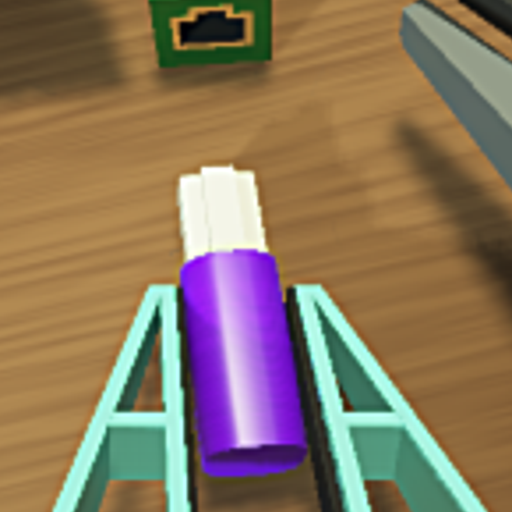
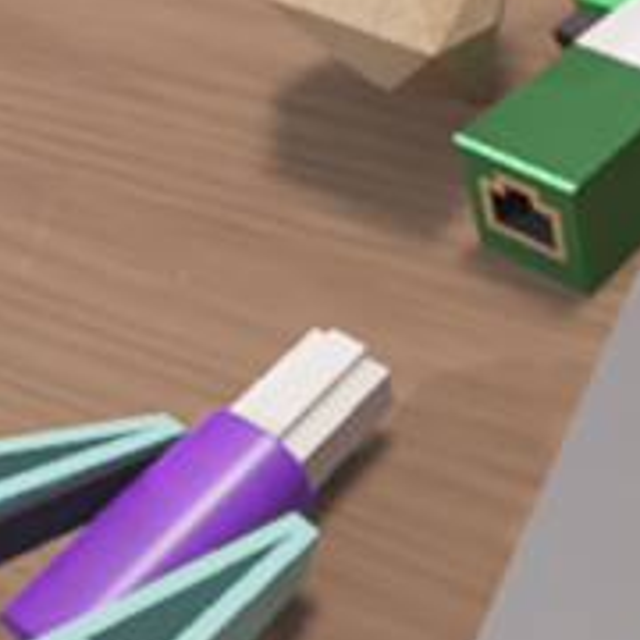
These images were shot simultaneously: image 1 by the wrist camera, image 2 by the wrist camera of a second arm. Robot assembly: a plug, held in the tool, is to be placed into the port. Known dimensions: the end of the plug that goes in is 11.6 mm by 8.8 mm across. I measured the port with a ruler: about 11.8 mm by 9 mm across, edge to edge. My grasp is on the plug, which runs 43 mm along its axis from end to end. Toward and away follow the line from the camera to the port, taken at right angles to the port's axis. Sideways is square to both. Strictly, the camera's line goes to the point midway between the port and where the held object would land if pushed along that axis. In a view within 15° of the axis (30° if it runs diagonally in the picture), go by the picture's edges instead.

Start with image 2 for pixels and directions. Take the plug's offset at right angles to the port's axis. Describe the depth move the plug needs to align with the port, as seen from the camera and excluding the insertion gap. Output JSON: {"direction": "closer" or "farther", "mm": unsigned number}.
{"direction": "closer", "mm": 1.4}

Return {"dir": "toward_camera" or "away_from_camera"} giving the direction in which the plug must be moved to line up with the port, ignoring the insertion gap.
{"dir": "toward_camera"}

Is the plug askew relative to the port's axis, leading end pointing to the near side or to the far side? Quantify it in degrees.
Far side, 4°
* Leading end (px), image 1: (214, 184)
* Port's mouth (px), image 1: (212, 31)
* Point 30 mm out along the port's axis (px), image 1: (219, 178)
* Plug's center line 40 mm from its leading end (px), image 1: (251, 437)
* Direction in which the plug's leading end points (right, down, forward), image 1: [-0.08, -0.80, 0.60]
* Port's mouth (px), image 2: (522, 219)
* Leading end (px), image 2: (356, 366)
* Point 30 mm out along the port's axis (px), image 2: (361, 361)
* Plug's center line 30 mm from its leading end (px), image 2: (161, 560)
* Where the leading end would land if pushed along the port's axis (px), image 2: (518, 222)
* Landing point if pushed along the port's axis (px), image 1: (207, 35)

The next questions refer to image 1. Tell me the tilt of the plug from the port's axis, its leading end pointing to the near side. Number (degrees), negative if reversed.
-1

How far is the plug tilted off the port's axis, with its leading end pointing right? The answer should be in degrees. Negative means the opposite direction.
-5

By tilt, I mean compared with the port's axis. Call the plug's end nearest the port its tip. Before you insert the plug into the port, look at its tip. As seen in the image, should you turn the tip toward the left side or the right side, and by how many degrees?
The right side, 5 degrees
